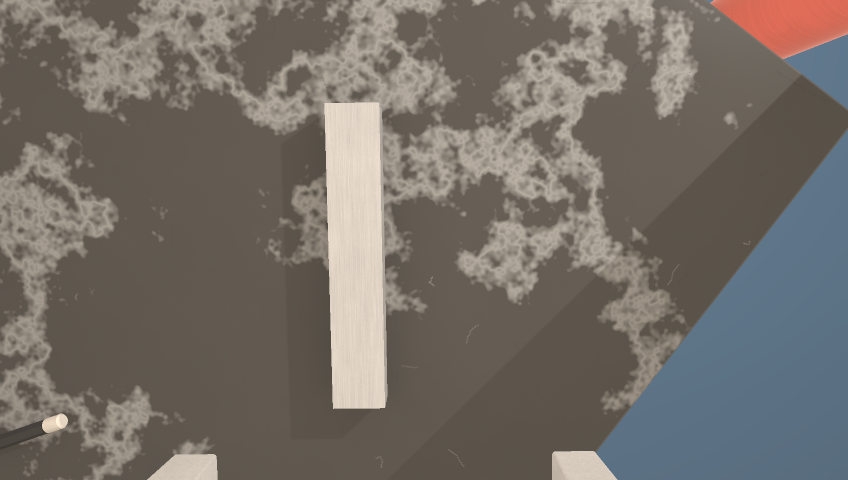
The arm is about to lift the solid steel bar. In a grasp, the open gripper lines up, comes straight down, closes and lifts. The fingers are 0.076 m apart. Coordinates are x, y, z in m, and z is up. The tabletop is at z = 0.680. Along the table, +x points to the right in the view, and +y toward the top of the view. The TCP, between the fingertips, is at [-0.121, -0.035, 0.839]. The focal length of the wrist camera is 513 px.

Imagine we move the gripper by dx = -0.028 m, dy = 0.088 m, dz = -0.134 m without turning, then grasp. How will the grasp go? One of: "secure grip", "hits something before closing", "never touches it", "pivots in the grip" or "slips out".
never touches it

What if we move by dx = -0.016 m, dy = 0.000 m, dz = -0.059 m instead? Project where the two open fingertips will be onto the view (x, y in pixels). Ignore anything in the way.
[240, 383] and [461, 381]

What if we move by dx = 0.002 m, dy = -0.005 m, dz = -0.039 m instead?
[275, 422] and [525, 420]
